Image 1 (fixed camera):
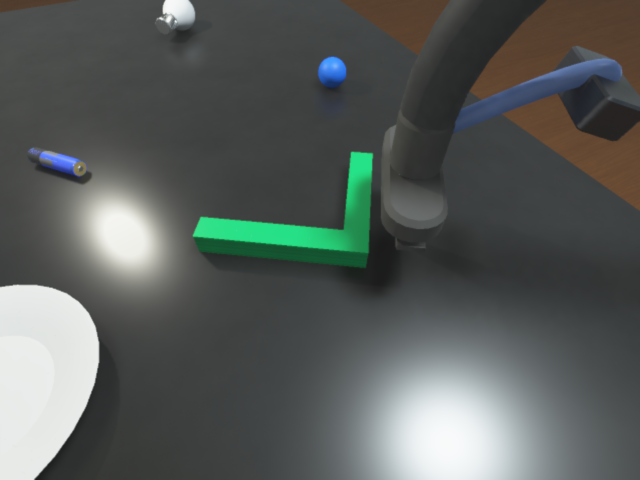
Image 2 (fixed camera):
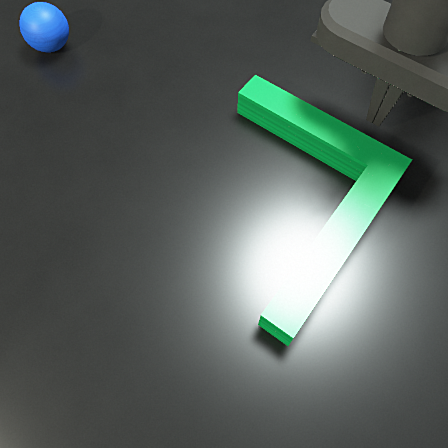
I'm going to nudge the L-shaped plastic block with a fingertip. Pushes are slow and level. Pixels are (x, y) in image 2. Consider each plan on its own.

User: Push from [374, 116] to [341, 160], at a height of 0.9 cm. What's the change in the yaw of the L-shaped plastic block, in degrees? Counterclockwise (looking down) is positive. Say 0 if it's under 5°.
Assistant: 0

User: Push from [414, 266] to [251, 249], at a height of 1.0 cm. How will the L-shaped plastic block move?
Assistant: It slides, and turns clockwise by about 30° (seen from above).

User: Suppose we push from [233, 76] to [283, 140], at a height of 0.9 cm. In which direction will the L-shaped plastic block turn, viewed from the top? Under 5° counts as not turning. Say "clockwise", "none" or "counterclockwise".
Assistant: none

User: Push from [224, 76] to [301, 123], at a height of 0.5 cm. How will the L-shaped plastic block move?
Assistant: It slides, and turns clockwise by about 10° (seen from above).

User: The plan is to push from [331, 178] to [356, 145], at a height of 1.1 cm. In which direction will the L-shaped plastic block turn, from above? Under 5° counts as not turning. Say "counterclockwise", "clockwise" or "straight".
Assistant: straight

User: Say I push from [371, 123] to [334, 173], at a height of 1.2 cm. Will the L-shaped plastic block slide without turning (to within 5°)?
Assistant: Yes

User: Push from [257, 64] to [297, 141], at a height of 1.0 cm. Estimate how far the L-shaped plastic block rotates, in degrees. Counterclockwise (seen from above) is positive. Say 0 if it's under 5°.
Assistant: 11

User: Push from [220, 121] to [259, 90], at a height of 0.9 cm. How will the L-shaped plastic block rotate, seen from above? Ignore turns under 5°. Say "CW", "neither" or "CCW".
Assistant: CW

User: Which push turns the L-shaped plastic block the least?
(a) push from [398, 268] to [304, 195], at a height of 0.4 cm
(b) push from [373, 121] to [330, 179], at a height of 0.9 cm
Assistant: (b)

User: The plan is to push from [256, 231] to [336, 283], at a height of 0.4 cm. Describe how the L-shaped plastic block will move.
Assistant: It slides, and turns counterclockwise by about 20° (seen from above).

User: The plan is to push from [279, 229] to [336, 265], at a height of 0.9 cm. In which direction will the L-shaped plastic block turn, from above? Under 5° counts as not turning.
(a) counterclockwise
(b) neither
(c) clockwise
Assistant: a

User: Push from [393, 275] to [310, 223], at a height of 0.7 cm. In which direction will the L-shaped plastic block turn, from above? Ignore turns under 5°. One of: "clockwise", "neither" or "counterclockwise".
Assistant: clockwise

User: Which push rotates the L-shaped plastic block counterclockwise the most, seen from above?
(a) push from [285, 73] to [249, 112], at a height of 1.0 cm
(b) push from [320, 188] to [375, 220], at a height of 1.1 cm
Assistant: (a)

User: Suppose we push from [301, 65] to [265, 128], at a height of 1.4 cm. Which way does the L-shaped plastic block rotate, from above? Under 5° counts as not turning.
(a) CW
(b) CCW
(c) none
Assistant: b
